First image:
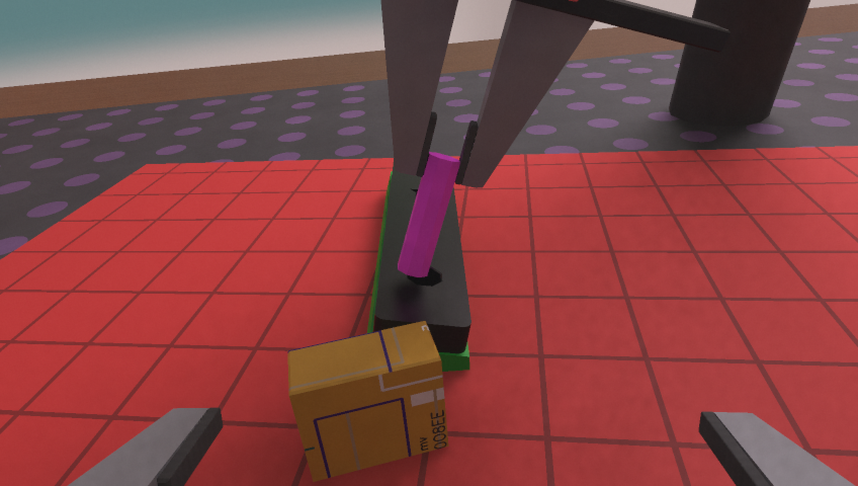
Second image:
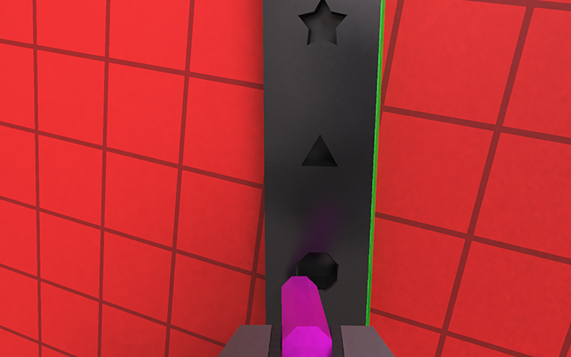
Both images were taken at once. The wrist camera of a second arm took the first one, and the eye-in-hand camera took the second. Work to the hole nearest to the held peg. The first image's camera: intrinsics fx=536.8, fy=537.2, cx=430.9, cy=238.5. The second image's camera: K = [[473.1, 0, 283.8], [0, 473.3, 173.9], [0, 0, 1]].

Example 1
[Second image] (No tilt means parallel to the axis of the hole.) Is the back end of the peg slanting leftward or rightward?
It slants rightward.
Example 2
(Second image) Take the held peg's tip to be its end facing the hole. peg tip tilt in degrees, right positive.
-6
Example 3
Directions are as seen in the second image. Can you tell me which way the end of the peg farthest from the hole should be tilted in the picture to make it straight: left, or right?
Left
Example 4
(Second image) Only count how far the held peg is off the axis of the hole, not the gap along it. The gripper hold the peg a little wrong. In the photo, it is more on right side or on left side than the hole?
Left side
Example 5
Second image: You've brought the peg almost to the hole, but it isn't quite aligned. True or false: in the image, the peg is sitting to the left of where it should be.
True
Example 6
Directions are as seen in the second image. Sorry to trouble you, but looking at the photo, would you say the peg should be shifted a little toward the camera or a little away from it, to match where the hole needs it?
toward
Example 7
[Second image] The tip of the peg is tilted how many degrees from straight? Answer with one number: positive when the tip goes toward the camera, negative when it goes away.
-13°
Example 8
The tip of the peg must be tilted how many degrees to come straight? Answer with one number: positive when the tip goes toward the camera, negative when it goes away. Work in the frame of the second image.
+13°
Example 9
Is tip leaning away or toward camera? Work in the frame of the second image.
away
